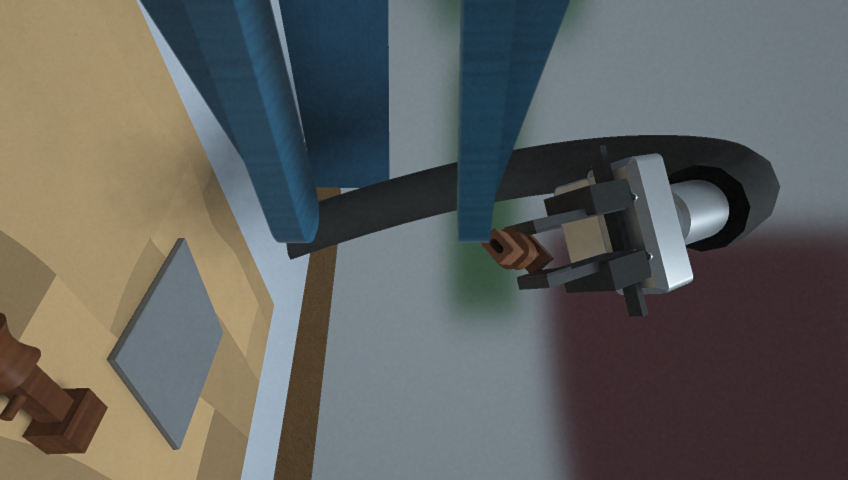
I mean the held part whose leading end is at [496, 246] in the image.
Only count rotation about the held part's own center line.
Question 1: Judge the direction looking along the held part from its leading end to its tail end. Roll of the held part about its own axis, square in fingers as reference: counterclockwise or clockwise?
counterclockwise

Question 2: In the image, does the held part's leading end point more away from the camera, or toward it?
toward

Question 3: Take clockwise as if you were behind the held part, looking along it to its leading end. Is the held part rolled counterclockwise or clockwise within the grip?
clockwise
